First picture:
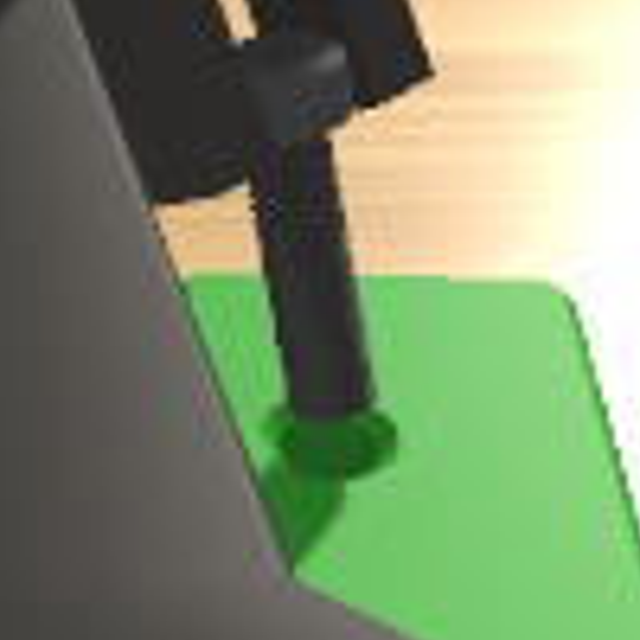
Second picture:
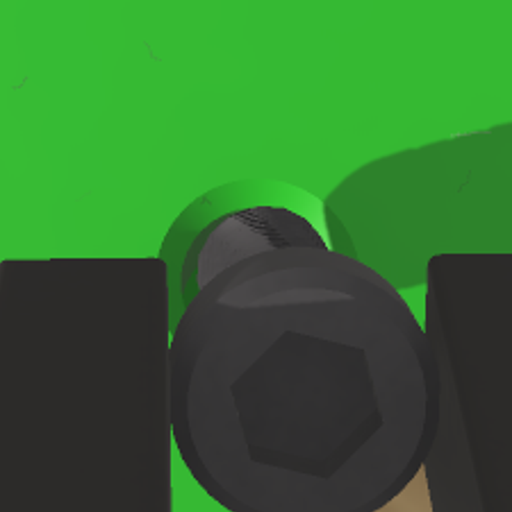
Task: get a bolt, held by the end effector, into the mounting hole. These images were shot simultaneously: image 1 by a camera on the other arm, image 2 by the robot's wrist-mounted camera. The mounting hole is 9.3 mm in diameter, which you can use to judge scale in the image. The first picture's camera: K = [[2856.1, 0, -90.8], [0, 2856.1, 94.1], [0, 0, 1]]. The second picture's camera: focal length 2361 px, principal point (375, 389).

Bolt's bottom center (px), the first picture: (333, 403)
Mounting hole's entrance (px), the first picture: (330, 435)
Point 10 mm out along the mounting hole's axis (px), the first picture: (340, 344)
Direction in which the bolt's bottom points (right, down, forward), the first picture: [0.21, 0.92, 0.32]
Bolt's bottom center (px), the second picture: (264, 270)
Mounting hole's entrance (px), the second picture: (258, 280)
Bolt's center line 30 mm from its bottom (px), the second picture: (302, 390)
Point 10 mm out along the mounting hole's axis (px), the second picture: (264, 259)
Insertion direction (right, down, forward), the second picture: [-0.08, 0.07, 0.99]
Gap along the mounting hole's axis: 3.8 mm
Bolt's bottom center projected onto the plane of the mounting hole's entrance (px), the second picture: (262, 277)
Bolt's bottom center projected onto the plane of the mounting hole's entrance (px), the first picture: (329, 437)

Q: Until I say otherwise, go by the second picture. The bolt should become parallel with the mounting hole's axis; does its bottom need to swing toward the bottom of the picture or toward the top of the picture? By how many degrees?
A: Down, 17°

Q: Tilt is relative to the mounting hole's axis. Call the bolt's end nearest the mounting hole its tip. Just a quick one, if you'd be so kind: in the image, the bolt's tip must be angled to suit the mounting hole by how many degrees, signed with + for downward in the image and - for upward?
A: +17°

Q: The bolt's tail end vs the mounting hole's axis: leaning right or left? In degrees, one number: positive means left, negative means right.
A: -1

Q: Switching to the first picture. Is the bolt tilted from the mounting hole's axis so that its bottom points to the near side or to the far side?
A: Near side
